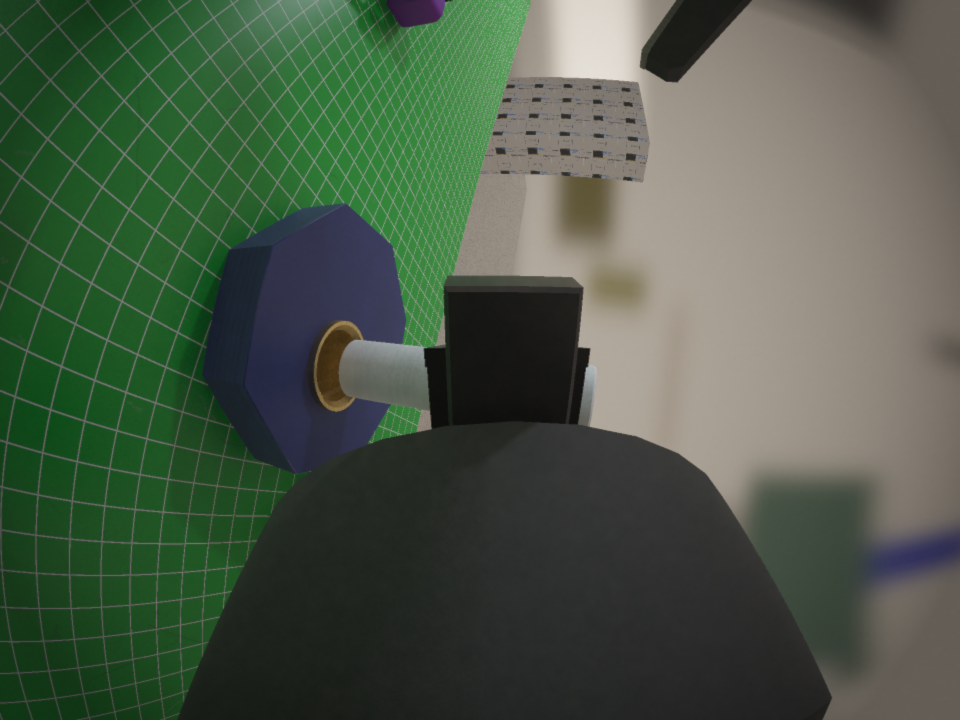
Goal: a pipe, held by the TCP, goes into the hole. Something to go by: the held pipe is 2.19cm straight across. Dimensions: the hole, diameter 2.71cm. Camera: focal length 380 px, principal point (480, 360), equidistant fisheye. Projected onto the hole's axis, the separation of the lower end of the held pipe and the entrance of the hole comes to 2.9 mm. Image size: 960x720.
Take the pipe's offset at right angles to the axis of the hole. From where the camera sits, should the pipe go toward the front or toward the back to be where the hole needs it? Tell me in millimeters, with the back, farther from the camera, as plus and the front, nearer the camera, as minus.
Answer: -4.7 mm
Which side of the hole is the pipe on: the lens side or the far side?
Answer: the far side
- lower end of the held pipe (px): (355, 368)
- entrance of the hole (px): (342, 366)
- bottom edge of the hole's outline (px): (337, 402)
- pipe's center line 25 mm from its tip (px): (414, 376)
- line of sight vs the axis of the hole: 55 deg
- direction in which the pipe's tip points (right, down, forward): [-0.96, -0.11, 0.24]
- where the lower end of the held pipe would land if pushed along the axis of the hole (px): (349, 367)
